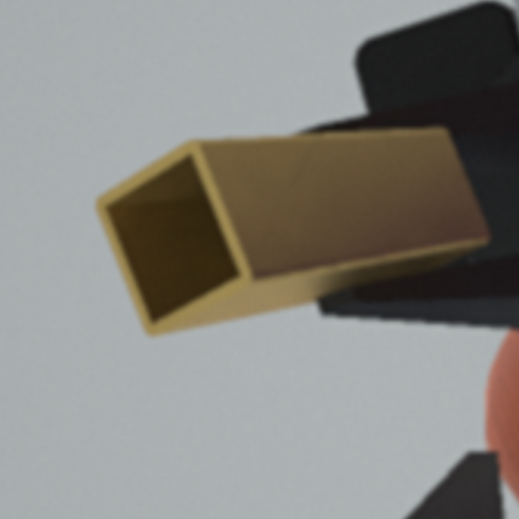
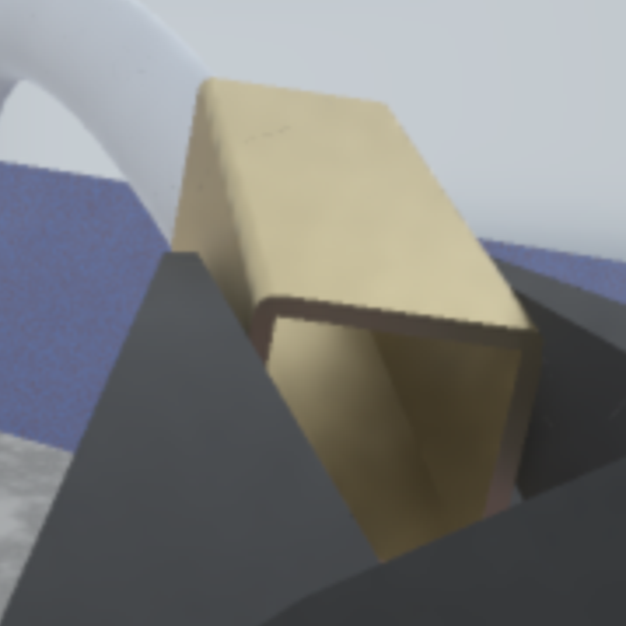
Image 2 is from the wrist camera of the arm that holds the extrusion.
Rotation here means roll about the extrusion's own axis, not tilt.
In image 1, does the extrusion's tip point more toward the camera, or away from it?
Toward
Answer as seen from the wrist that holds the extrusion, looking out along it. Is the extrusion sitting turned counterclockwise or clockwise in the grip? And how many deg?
Clockwise, 8°
